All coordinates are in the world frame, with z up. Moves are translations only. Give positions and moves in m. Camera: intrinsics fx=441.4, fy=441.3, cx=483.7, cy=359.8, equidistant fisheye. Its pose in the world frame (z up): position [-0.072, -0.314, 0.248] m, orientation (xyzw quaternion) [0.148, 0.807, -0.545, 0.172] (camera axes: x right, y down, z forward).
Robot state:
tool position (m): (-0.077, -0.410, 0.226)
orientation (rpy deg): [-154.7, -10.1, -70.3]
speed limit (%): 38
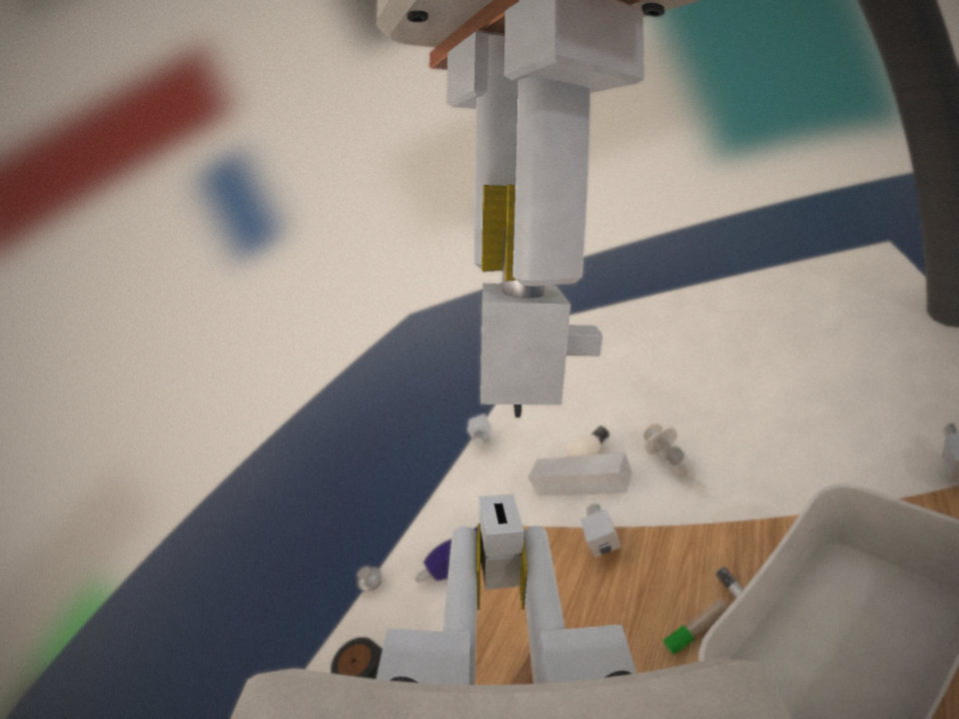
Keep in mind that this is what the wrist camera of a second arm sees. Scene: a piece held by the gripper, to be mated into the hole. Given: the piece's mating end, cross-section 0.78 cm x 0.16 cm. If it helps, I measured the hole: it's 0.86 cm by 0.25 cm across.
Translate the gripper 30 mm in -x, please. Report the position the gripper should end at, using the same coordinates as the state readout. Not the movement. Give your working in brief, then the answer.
Now at (-0.077, -0.410, 0.226)
Move by (-0.030, 0.000, 0.000)
x: -0.077 - 0.030 = -0.107
y: -0.410 + 0.000 = -0.410
z: 0.226 + 0.000 = 0.226
Final answer: (-0.107, -0.410, 0.226)

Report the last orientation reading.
[-154.7, -10.1, -70.3]

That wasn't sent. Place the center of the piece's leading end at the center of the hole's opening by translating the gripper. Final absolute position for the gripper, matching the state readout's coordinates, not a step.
(-0.061, -0.403, 0.203)
